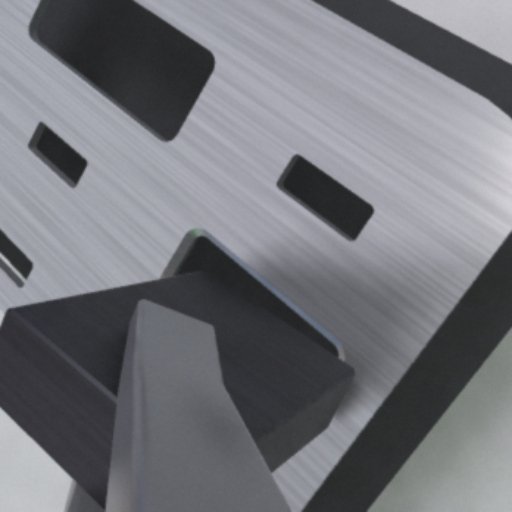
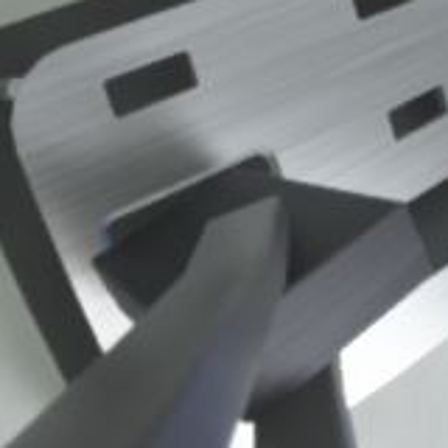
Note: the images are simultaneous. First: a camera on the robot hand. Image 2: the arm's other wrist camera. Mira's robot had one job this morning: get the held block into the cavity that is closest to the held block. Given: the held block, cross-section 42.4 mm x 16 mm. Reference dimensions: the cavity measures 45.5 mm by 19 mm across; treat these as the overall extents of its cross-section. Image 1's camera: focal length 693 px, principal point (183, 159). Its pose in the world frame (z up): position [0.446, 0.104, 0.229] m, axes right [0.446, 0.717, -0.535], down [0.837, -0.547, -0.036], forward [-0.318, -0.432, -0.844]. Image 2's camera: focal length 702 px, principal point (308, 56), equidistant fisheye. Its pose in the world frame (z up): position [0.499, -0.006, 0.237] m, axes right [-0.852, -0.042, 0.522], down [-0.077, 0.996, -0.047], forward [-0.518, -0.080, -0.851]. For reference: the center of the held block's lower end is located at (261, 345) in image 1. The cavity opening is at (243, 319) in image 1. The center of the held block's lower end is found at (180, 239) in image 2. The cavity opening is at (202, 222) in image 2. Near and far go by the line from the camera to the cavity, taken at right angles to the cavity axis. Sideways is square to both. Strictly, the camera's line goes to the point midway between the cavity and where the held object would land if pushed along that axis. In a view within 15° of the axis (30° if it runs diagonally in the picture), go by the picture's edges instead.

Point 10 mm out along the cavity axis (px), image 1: (222, 326)
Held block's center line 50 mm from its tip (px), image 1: (130, 401)
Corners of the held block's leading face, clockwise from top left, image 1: (205, 270), (355, 370), (325, 428), (181, 323)
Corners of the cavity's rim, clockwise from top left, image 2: (105, 225), (267, 150), (290, 217), (135, 296)
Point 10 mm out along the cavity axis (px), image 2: (219, 229)
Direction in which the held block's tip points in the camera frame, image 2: [-0.52, 0.05, 0.85]
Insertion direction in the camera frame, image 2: [-0.52, 0.05, 0.85]
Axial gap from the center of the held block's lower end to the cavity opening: 3.9 mm
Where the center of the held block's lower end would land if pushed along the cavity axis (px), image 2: (174, 236)
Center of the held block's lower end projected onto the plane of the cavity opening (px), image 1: (269, 342)
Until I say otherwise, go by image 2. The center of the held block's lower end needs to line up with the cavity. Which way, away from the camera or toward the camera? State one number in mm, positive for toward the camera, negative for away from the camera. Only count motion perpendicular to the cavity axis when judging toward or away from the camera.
-5.2
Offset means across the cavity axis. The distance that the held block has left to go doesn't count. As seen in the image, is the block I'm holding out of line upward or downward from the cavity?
downward
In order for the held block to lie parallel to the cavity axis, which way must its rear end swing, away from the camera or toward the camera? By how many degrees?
0°
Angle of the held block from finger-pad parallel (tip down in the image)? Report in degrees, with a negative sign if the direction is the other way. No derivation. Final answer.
0
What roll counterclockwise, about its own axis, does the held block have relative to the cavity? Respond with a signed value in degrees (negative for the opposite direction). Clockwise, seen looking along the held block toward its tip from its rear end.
8
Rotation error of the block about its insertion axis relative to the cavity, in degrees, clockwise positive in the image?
-8
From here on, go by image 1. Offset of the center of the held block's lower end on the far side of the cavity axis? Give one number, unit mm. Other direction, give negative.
-4.3
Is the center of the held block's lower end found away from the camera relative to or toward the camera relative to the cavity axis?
Toward
